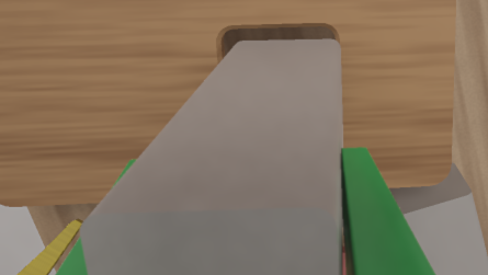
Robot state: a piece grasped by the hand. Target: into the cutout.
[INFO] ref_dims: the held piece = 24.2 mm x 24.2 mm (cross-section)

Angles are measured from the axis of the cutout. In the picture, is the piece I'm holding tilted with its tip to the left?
No

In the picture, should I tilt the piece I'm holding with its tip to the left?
Yes

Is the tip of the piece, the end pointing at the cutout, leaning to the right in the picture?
Yes

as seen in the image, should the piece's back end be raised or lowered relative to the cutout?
it should be raised.

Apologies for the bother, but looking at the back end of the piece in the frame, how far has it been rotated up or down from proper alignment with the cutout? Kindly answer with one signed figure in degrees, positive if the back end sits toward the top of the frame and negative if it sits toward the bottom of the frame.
-1.9°

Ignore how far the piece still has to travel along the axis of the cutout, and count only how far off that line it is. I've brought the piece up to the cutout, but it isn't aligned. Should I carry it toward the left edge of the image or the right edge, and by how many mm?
The left edge, 2 mm

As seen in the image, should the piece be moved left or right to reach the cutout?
Left

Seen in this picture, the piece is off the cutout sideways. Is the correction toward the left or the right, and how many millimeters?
Toward the left, 2 mm

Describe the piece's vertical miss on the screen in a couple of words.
Too far down
